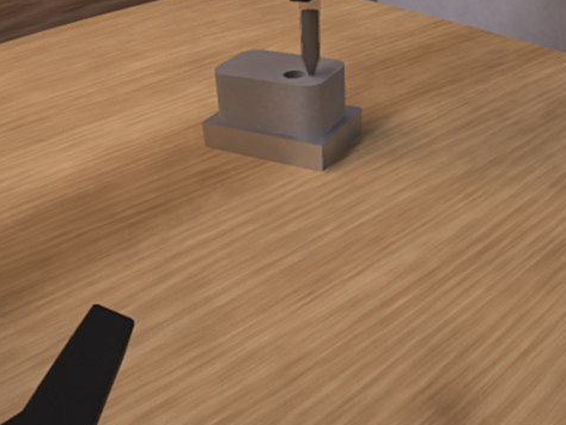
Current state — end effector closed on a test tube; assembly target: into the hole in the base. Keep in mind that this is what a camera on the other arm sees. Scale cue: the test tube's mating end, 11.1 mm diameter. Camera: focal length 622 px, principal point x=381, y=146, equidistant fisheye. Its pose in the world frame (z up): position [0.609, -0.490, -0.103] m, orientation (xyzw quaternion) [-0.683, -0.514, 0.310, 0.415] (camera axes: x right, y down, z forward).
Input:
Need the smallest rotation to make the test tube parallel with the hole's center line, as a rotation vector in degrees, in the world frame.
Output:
[1, 1, 0]
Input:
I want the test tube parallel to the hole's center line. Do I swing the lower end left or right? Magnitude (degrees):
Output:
0.8° right
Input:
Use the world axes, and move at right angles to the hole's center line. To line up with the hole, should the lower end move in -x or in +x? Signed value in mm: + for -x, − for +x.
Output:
6
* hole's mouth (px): x=294, y=74
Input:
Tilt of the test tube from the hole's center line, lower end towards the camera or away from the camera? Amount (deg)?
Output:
0.7° towards
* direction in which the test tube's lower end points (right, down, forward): [-0.01, 0.89, 0.45]
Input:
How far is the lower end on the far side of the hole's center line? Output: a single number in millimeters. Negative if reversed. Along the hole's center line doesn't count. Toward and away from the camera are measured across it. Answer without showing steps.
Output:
-5
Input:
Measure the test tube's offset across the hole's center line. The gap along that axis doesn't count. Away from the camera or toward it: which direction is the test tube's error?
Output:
Toward the camera.
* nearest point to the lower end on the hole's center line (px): x=294, y=74
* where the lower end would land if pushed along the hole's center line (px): x=311, y=76
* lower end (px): x=311, y=76
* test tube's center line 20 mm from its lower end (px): x=310, y=41
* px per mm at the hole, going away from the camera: 0.6
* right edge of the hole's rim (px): x=305, y=73
